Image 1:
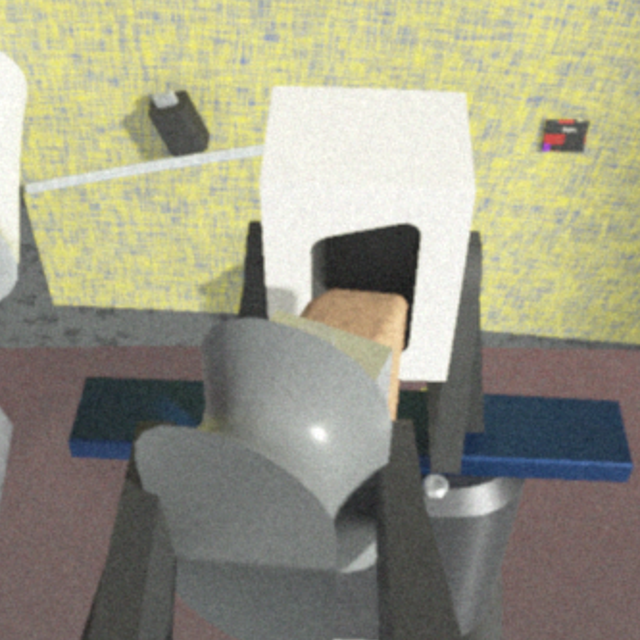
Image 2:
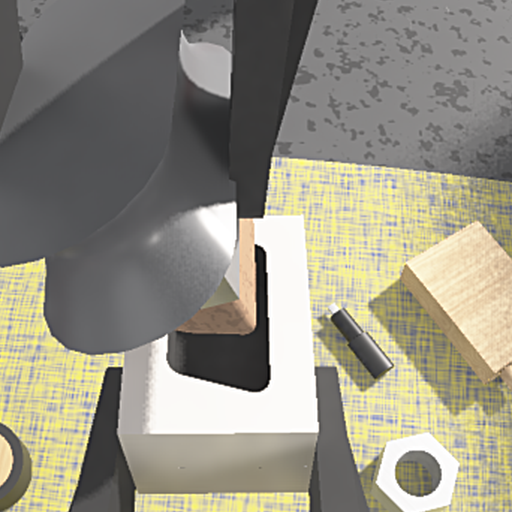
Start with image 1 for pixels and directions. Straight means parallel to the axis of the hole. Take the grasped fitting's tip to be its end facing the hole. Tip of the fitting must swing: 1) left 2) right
1
